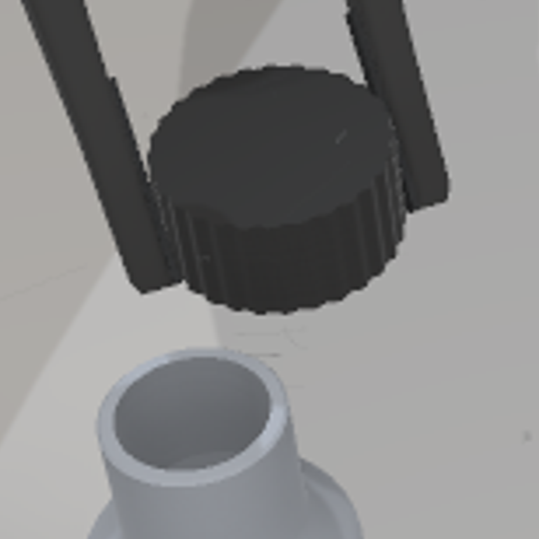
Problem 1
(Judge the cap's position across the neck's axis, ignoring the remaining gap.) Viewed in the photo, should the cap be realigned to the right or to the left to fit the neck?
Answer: Left
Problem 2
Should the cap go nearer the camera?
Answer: Yes
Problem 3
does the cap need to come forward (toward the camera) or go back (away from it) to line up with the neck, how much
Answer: forward, 20.5 mm
